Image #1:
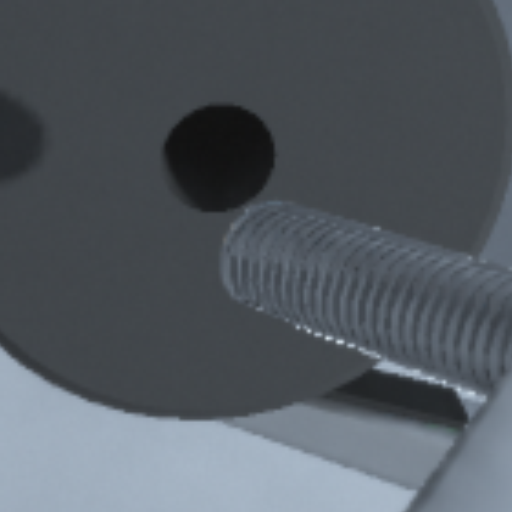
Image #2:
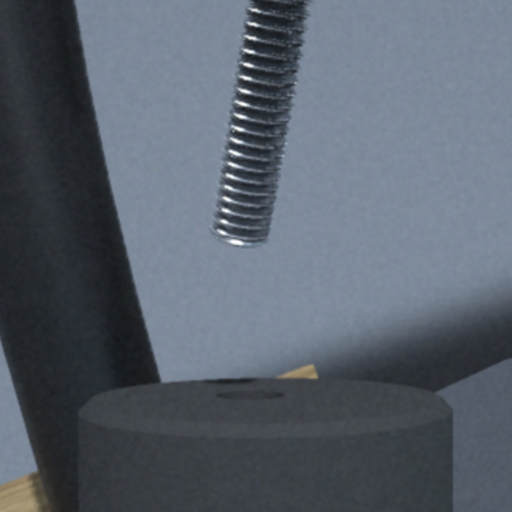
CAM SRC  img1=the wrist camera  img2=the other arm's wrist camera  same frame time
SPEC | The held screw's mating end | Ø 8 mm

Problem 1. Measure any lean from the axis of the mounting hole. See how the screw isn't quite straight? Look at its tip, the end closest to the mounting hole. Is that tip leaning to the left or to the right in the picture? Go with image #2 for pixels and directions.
Left

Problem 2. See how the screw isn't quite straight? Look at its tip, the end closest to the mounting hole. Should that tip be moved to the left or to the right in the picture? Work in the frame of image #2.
Right

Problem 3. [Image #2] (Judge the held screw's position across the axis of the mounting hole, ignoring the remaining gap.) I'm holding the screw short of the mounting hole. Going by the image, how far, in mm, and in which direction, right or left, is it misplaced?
1 mm, left

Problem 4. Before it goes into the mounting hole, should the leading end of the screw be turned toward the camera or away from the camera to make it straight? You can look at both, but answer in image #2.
toward

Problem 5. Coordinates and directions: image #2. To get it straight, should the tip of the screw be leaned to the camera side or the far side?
Lean it 26.5° to the camera side.

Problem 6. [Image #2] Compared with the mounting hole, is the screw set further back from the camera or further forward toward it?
Further forward
